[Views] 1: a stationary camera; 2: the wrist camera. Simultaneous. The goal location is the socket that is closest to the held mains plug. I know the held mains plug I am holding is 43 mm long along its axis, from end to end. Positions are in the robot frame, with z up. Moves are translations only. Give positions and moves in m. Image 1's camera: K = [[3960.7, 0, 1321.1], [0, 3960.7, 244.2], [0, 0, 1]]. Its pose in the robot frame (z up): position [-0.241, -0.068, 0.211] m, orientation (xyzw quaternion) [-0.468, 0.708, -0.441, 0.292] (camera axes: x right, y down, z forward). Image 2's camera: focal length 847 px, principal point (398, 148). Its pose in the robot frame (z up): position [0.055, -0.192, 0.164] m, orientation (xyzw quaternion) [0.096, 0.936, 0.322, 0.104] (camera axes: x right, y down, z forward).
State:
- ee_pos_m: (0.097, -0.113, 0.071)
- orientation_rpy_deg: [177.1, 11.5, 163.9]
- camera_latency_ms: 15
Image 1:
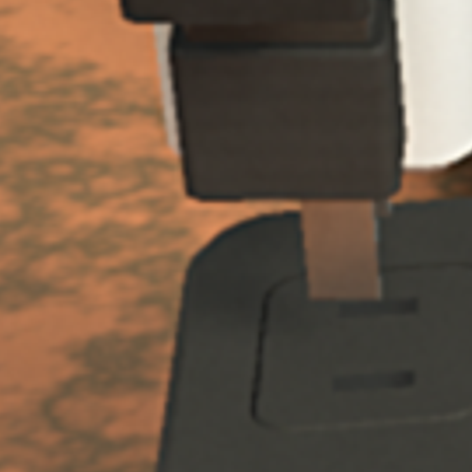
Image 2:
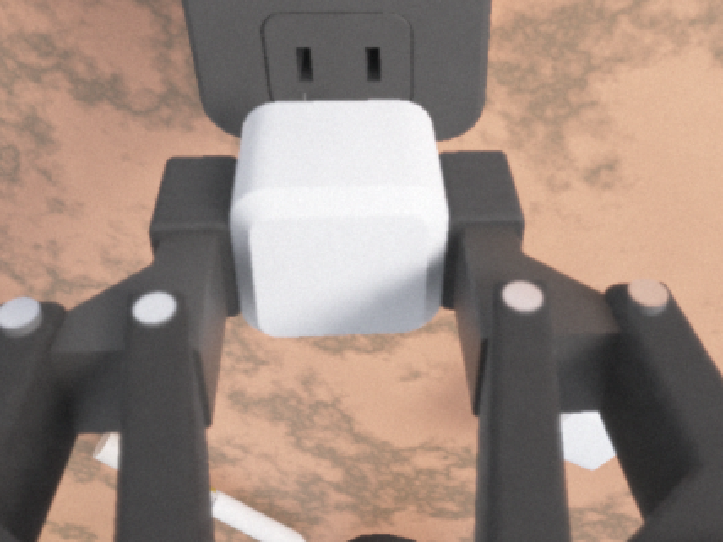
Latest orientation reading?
[177.1, 11.5, 163.9]
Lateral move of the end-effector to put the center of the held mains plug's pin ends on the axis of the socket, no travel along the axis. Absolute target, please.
(0.097, -0.114, 0.071)
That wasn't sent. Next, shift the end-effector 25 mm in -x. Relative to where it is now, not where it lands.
(-0.025, 0.000, 0.000)
